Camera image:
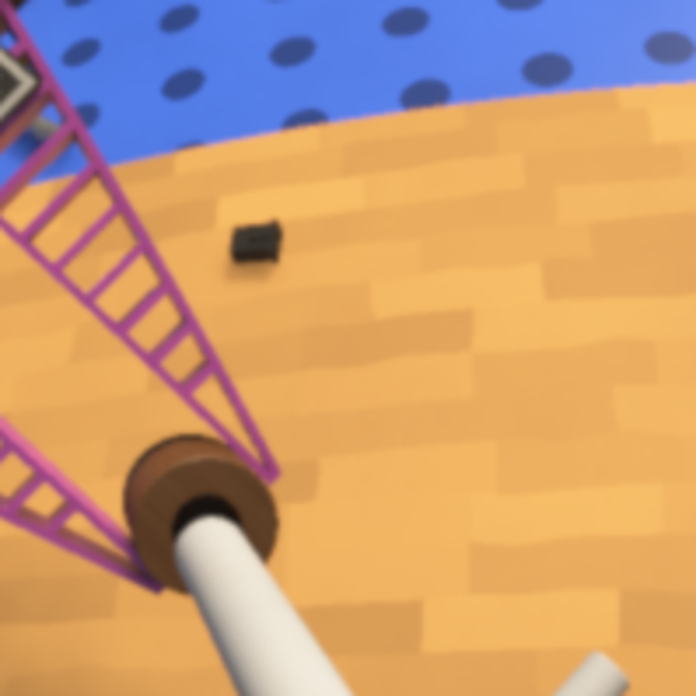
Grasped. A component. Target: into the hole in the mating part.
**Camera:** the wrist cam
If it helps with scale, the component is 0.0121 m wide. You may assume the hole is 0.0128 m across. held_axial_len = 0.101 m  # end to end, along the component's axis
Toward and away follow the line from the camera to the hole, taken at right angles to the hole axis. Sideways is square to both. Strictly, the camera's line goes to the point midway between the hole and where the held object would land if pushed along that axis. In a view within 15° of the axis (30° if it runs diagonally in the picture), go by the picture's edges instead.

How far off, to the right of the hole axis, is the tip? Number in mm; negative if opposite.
-1.5
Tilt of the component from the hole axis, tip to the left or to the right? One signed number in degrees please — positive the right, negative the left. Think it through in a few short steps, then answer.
Tip at x=210, y=552
50 mm back along its center line: x=272, y=659
If it were straight, that would be at x=272, y=659
The difference has a component of 0.0 px to the right
At about 7.69 px/mm, that's 0.0 / 7.69 = 0.0 mm
Its back end leans asin(0.0 / 50) = 0° that way
Answer: 0
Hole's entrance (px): x=206, y=528
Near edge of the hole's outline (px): x=189, y=499
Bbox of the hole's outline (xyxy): [171, 494, 242, 562]
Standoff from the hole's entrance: 11.1 mm
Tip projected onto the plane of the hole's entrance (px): x=200, y=535
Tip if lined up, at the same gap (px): x=217, y=545
